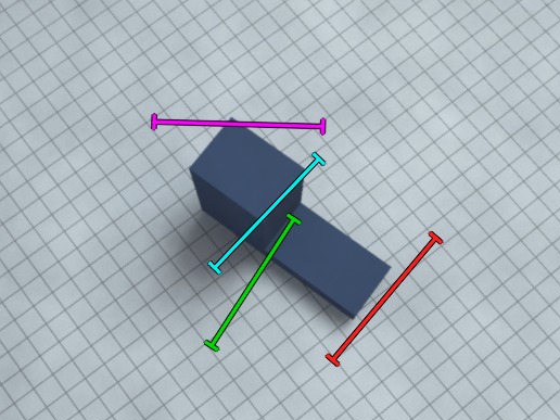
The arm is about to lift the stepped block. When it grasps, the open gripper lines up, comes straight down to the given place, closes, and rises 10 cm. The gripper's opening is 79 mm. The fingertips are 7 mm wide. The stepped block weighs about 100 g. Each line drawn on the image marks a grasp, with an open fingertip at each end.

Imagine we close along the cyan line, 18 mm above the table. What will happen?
It's held firmly, and lifts cleanly.
